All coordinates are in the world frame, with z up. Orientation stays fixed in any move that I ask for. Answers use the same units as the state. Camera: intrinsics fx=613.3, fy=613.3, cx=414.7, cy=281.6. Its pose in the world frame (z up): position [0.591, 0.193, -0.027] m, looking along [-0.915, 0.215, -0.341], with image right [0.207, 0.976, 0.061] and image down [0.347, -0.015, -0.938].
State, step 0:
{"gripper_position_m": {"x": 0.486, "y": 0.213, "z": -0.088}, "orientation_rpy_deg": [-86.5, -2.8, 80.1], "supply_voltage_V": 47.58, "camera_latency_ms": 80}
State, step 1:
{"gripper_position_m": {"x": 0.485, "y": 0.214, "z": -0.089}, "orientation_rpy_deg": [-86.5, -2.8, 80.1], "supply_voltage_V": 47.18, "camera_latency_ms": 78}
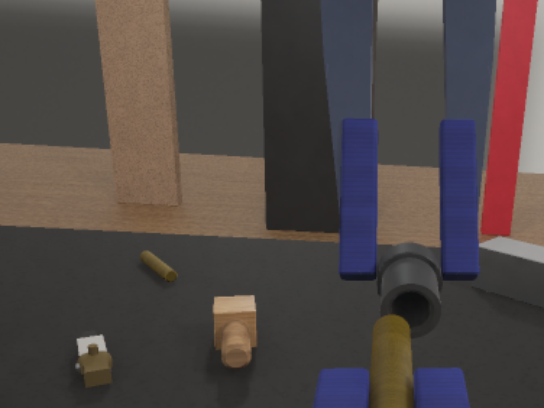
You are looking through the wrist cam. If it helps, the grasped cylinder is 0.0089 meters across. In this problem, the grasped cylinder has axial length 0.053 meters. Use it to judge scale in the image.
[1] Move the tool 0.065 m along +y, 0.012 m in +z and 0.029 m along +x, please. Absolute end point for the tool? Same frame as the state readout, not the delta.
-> {"x": 0.514, "y": 0.279, "z": -0.077}
